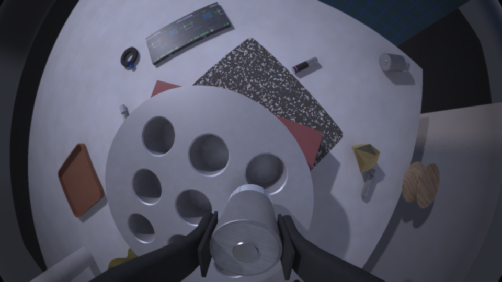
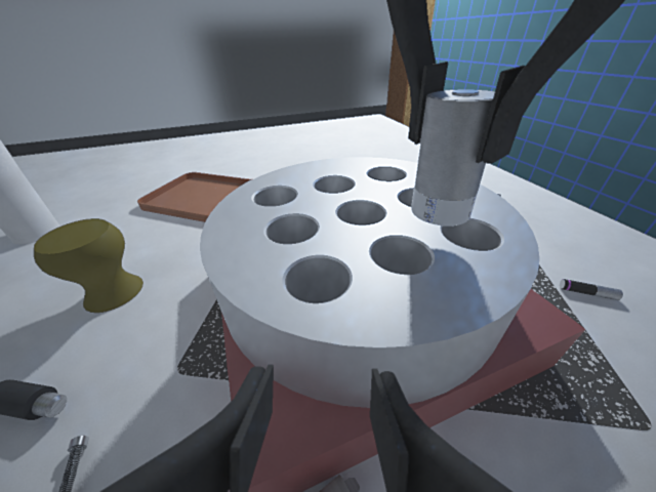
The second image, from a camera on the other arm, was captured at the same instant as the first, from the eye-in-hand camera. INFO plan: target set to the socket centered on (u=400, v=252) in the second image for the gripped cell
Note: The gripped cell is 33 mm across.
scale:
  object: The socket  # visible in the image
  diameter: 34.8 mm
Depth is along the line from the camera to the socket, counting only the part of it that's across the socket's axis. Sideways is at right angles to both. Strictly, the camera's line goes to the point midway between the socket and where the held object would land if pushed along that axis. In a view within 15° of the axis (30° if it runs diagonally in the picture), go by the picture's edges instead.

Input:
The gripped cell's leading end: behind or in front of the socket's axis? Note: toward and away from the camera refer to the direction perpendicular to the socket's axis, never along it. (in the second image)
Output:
behind
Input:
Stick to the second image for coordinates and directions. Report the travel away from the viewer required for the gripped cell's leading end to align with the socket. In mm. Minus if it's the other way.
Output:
-23.6
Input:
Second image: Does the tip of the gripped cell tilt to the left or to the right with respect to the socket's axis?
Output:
right
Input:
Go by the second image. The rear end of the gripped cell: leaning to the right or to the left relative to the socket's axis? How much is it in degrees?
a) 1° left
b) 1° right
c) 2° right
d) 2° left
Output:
d
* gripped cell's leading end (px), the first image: (250, 204)
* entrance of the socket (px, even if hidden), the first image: (247, 226)
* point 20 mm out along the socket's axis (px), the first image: (246, 238)
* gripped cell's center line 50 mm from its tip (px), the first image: (246, 239)
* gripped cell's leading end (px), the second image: (440, 211)
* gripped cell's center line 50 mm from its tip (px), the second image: (459, 120)
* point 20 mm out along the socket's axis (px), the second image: (405, 223)
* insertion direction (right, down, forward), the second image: [0.03, 0.79, 0.61]
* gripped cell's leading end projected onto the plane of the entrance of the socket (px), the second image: (434, 235)
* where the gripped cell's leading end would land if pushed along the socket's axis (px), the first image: (250, 197)
